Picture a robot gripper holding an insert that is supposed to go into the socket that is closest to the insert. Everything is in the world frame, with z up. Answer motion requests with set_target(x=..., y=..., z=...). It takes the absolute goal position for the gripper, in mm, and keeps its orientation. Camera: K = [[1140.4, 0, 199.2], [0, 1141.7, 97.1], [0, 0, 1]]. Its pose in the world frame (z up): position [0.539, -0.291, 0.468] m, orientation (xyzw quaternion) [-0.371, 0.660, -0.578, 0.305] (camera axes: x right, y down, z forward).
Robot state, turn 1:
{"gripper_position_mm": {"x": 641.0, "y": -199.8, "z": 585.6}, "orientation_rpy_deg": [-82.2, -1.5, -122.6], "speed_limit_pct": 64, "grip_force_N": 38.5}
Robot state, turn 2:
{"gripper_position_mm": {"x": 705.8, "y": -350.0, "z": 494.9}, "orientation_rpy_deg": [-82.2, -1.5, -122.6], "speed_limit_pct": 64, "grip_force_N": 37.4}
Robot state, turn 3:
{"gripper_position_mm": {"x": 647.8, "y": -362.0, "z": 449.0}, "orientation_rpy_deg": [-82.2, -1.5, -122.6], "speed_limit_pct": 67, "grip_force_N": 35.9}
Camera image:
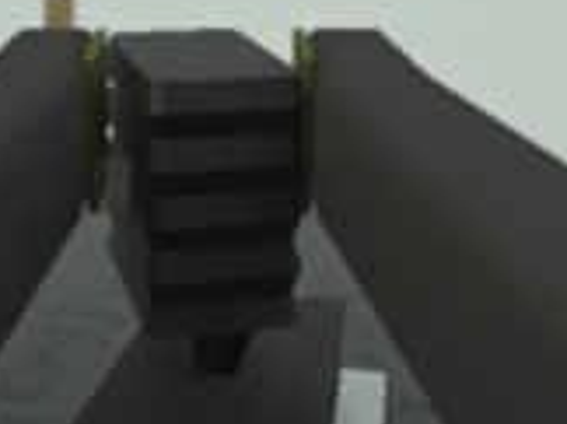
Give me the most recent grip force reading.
35.9 N
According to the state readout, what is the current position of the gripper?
{"x": 647.8, "y": -362.0, "z": 449.0}
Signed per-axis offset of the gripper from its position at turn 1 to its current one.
{"x": 6.8, "y": -162.2, "z": -136.6}
